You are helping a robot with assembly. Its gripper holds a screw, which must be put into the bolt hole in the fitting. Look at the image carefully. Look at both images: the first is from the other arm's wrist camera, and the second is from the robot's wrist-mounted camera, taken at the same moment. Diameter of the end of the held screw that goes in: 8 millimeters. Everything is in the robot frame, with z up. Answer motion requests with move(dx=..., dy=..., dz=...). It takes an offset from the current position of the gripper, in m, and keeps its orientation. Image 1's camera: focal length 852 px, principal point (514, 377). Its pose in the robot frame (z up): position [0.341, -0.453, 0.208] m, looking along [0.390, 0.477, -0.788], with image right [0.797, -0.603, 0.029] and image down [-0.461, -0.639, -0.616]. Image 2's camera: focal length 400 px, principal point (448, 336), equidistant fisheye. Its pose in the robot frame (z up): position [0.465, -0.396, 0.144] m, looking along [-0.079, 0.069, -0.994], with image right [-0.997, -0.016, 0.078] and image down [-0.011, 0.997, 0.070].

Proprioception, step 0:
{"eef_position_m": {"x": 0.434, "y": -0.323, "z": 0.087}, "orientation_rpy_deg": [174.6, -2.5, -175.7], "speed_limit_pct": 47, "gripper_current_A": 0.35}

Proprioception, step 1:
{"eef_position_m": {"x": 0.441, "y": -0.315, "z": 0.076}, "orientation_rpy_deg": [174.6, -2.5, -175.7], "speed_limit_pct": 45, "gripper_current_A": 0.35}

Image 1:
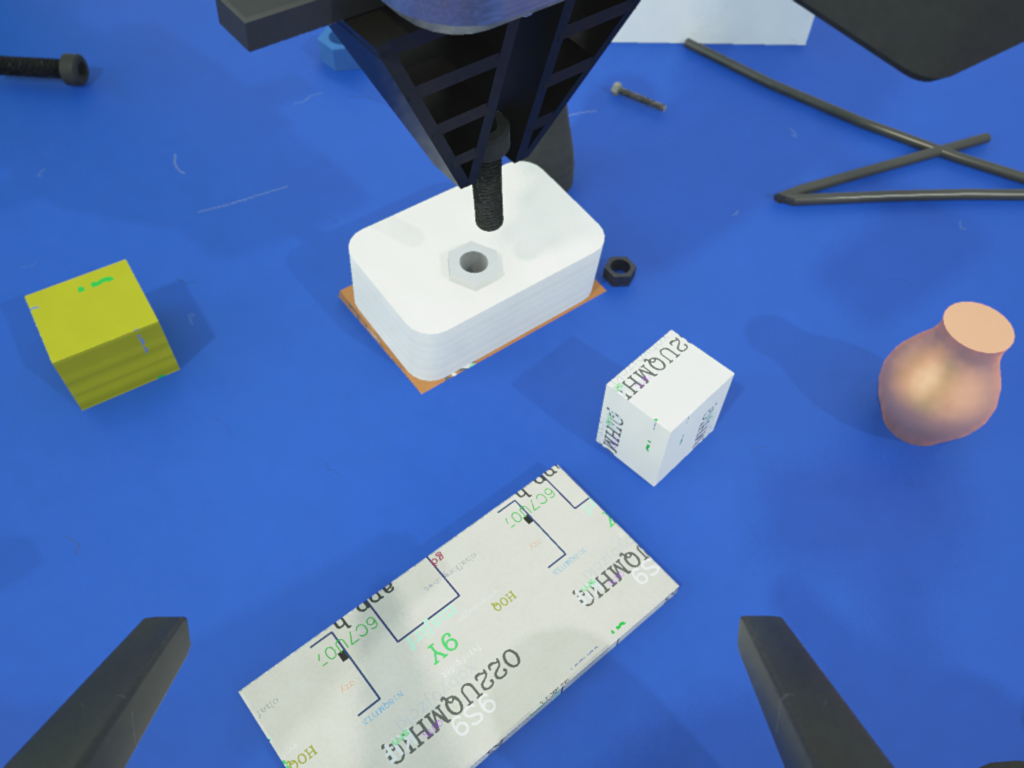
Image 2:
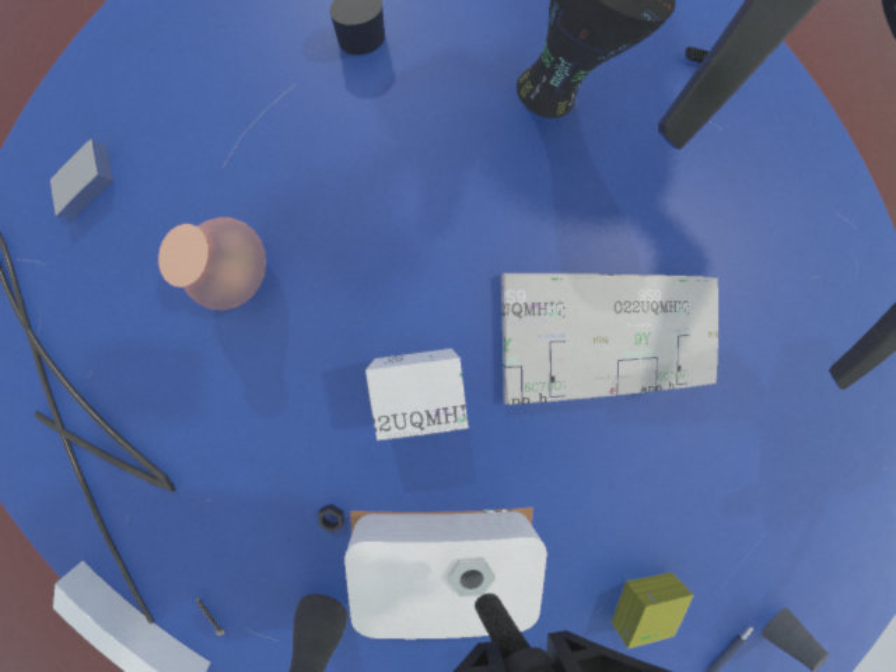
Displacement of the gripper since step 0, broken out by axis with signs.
{"x": 0.007, "y": 0.008, "z": -0.011}

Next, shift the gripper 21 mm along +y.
move(dx=0.000, dy=0.021, dz=0.000)
